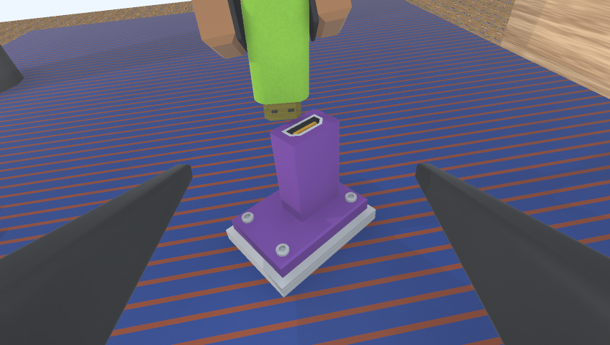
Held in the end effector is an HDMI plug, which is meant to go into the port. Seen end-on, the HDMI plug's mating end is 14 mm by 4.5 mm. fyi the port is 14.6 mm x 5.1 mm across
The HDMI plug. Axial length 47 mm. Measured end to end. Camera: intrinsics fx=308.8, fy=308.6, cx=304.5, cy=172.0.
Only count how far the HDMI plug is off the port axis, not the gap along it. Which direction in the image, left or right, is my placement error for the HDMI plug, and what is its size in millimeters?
Left, 7.9 mm
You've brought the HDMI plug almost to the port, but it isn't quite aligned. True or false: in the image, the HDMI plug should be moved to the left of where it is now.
False
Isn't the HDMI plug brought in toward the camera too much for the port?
No
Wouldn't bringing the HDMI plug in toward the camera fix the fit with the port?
Yes
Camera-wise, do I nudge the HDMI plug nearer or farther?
nearer
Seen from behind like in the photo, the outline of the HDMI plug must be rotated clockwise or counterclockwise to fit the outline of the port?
counterclockwise
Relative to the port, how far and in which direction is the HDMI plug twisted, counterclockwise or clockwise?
It's twisted 35° clockwise.
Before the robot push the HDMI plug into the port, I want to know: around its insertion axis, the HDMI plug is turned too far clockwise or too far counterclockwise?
Too far clockwise
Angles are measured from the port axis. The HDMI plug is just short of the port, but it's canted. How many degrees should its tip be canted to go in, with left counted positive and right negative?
-3°
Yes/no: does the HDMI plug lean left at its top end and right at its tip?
no
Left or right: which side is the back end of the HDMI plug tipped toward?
Right
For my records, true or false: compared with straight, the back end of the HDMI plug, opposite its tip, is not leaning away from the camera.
True
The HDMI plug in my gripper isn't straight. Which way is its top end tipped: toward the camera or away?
Toward the camera.
